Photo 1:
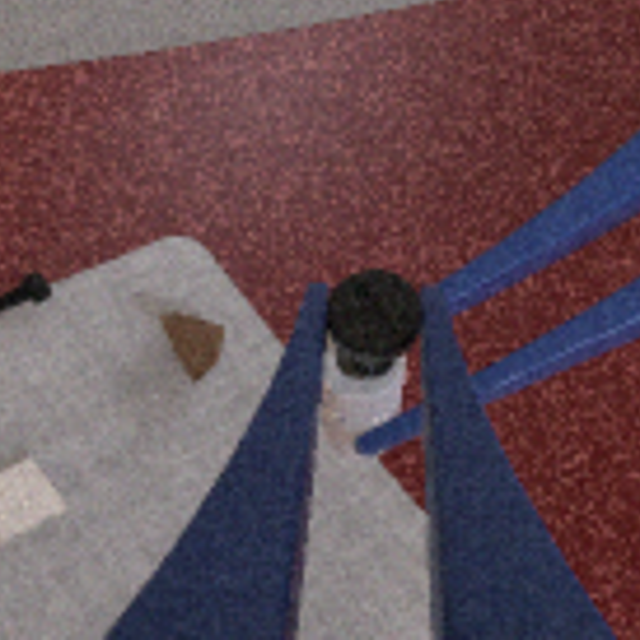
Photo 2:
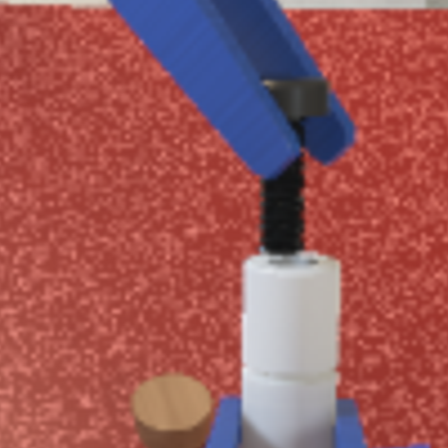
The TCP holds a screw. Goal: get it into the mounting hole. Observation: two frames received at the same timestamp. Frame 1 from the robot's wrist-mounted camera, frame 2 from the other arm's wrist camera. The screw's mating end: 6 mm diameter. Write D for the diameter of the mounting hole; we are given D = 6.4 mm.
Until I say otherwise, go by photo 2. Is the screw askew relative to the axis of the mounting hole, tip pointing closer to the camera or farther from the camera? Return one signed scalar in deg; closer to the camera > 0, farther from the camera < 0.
0
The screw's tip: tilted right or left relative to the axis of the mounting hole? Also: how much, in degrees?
0°
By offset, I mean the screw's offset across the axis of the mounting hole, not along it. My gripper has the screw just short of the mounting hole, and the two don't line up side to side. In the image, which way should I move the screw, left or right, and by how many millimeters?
Right, 1.4 mm
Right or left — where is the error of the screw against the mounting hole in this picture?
Left
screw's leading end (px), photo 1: (372, 358)
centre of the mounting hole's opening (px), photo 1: (359, 357)
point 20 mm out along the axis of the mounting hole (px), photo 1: (358, 314)
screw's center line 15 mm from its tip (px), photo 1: (373, 327)
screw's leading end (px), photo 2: (281, 250)
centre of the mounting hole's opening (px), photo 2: (292, 261)
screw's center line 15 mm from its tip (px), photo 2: (283, 134)
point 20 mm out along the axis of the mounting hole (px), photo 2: (296, 107)
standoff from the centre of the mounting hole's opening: 1.6 mm
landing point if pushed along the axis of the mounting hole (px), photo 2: (281, 263)
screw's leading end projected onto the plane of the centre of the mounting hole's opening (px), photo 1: (372, 361)
